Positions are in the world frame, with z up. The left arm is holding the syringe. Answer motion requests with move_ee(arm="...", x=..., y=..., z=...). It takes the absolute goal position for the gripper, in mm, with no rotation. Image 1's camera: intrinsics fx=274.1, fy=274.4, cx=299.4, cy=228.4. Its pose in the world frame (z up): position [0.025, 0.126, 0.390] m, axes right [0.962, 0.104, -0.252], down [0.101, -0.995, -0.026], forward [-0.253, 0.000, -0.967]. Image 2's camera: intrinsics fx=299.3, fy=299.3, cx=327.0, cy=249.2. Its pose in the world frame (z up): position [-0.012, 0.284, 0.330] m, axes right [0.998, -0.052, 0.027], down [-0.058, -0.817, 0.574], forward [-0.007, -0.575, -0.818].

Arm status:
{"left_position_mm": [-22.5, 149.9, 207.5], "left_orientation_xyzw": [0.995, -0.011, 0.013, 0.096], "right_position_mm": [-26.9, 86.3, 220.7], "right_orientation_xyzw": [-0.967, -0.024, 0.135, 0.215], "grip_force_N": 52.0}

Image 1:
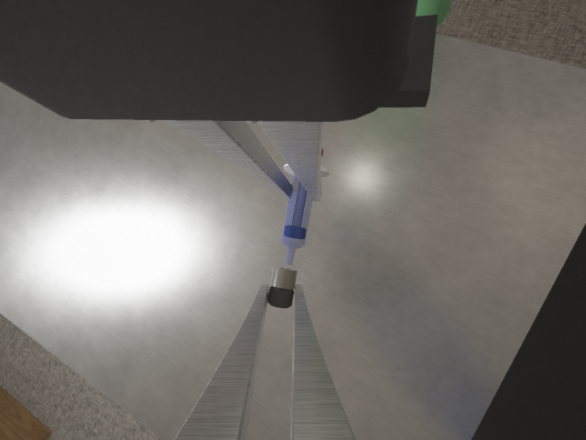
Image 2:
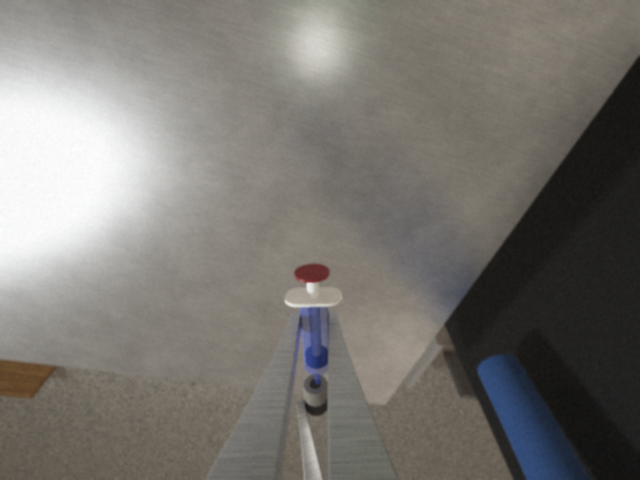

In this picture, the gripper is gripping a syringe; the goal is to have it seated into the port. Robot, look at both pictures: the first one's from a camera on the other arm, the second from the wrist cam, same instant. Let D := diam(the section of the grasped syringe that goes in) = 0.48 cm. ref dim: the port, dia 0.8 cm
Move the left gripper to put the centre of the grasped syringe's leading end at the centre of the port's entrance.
move_ee(arm="left", x=-24.7, y=147.3, z=207.1)
